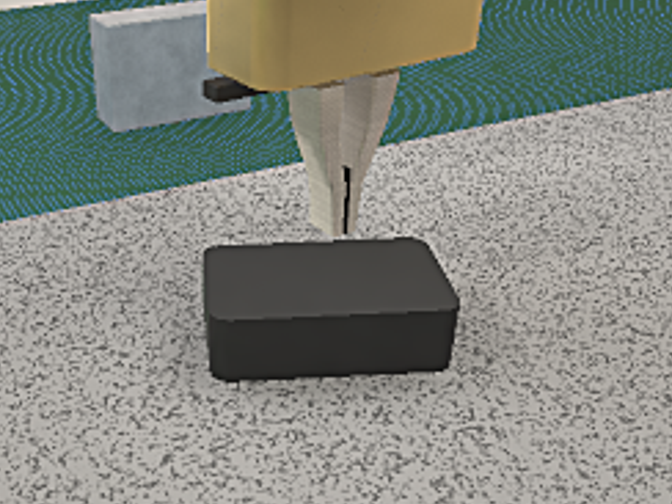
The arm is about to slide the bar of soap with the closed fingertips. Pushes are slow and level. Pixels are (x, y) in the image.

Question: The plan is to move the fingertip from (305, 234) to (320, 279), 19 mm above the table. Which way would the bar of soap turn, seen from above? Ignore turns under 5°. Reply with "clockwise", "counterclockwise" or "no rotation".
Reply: no rotation

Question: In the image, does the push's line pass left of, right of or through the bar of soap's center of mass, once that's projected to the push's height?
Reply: Through it
